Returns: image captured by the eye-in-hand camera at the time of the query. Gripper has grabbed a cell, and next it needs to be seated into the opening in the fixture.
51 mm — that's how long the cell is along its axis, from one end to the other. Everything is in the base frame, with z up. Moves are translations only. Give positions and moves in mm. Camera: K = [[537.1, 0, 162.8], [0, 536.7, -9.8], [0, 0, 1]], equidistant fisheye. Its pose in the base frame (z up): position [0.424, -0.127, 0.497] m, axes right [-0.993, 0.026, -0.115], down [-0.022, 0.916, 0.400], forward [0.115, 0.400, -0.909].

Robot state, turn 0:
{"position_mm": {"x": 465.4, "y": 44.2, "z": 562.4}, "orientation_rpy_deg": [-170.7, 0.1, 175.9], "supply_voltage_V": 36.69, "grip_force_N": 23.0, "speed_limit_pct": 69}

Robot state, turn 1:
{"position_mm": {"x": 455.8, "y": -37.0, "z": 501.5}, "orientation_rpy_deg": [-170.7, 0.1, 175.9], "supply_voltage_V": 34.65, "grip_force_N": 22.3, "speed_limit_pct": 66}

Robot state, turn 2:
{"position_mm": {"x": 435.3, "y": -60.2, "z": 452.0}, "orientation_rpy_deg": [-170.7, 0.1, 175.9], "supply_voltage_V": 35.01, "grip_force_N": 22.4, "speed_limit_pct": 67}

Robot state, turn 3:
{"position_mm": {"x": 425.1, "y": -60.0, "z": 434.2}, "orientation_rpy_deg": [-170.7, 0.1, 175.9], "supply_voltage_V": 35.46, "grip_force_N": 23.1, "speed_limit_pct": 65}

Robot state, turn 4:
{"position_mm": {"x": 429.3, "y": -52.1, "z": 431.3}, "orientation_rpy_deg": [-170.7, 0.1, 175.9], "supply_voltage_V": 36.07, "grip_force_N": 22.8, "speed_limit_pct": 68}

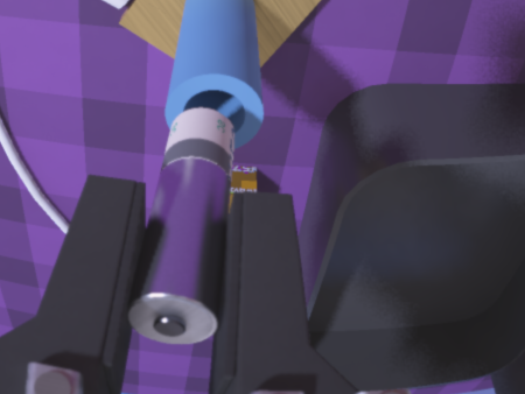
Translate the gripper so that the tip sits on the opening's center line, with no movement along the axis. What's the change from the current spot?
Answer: {"x": -2.2, "y": 1.7, "z": 0.0}
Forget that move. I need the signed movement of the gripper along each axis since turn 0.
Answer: {"x": -36.1, "y": -96.3, "z": -131.1}
